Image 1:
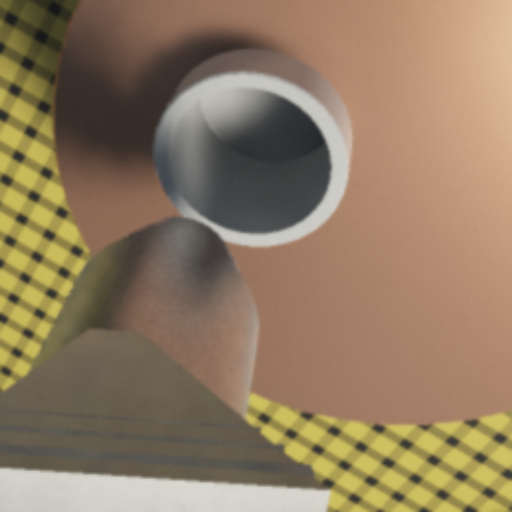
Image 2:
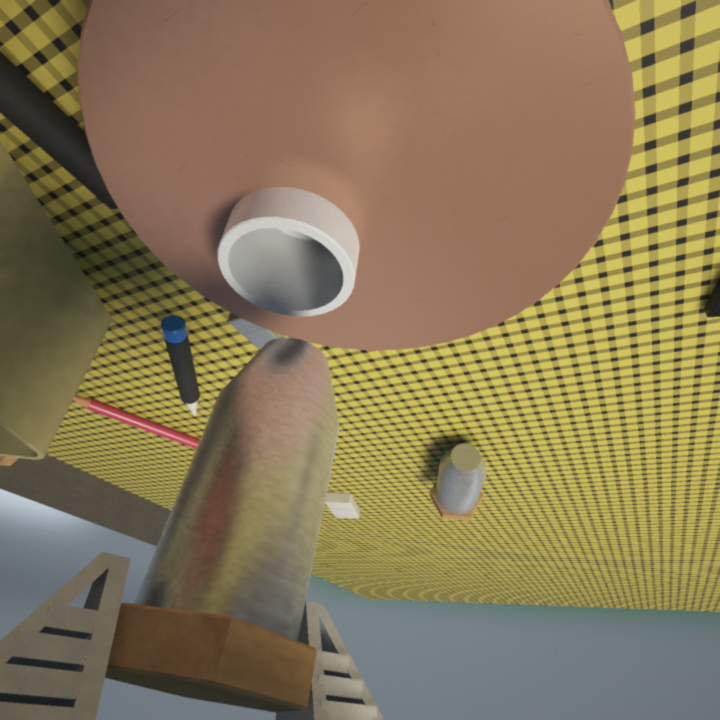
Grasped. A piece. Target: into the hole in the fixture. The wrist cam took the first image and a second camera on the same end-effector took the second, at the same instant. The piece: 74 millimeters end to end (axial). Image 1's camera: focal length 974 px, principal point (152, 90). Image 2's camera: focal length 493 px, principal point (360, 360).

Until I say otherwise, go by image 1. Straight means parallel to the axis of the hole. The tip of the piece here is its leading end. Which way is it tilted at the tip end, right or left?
left

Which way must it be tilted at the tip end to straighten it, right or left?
right

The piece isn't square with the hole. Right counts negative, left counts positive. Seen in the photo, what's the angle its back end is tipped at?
-2°

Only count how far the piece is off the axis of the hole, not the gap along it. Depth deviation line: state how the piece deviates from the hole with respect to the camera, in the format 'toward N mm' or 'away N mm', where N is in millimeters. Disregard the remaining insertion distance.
away 13 mm

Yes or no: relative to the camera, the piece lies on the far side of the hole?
Yes

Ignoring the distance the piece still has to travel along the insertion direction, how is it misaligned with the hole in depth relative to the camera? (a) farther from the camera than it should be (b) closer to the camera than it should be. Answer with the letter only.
a

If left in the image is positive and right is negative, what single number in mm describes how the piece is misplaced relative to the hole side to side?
+5 mm

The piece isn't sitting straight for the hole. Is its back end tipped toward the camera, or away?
Toward

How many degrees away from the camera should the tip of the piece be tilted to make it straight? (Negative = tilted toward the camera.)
-6°
